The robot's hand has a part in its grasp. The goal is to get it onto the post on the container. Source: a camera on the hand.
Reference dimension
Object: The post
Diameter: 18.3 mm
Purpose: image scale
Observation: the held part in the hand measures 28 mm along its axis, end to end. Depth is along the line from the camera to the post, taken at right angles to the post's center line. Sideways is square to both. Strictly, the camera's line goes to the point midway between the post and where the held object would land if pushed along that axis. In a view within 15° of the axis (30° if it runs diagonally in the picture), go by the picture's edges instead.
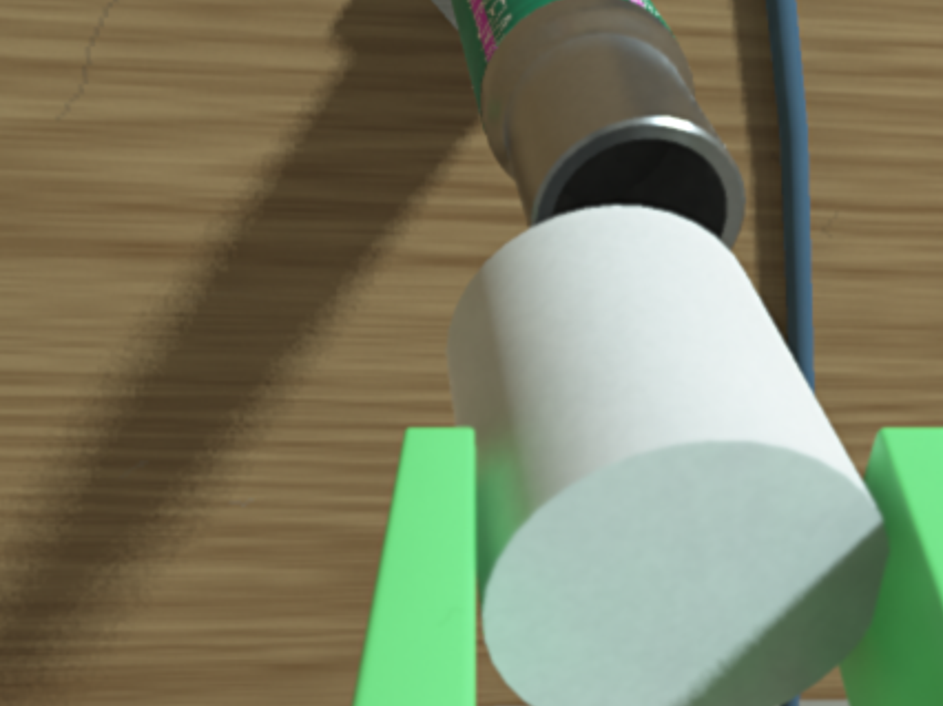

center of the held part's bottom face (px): [601, 343]
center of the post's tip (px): [639, 220]
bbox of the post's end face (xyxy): [531, 119, 746, 312]
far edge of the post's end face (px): [670, 304]
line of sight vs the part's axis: 36 degrees
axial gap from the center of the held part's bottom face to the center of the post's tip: 11.1 mm
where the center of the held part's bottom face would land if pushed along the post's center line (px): [577, 271]
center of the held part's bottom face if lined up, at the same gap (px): [670, 289]

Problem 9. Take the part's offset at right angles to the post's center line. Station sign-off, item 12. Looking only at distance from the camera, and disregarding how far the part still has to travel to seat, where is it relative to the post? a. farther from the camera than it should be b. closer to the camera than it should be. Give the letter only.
a
